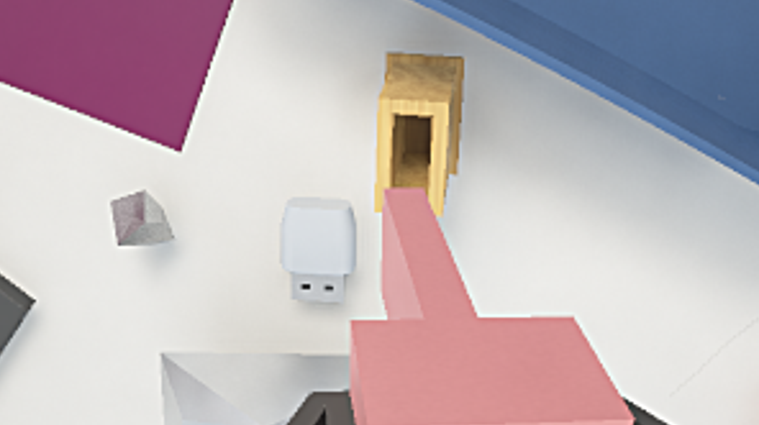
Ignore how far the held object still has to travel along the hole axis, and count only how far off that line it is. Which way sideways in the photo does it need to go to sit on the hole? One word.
left

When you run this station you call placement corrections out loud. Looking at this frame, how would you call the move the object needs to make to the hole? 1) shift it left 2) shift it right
1

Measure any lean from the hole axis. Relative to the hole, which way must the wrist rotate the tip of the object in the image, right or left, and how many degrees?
Right, 11 degrees

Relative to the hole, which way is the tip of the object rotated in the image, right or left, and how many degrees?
Left, 11 degrees

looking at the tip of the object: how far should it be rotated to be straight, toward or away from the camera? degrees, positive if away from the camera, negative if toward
-4°

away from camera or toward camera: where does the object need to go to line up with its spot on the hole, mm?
away from camera, 9 mm
